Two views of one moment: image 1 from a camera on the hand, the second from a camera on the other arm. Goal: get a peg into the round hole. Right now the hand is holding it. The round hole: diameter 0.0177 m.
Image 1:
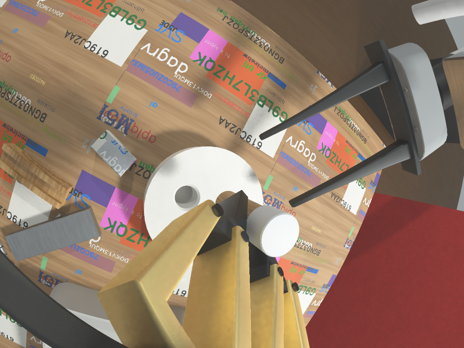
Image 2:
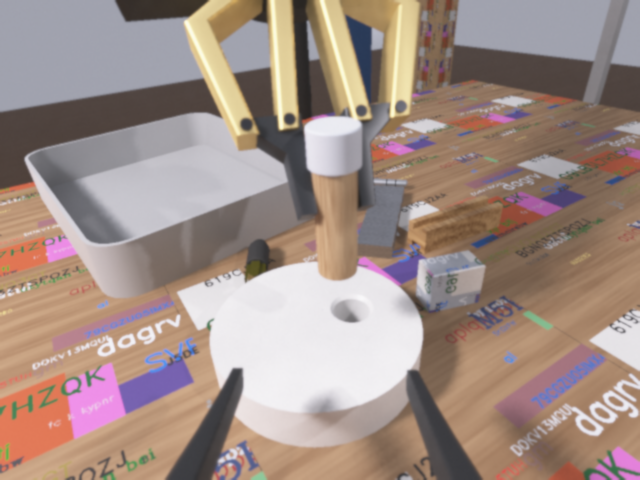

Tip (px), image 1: (227, 203)
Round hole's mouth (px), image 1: (186, 197)
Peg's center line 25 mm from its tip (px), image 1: (244, 214)
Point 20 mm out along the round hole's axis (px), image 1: (192, 203)
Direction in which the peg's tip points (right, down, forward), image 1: [-0.38, -0.11, 0.92]
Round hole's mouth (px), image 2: (351, 307)
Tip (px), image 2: (337, 268)
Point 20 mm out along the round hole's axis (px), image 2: (351, 274)
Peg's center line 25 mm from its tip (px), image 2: (335, 214)
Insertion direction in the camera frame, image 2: [0.05, 0.84, 0.53]
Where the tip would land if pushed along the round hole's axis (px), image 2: (339, 334)
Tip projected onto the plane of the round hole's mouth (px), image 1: (210, 192)

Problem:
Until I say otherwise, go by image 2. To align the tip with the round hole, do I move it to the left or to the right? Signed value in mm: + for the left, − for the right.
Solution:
-5.9

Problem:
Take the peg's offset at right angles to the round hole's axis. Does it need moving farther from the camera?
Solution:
Yes.

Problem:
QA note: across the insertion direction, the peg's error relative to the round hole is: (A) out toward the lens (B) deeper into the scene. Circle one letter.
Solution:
A
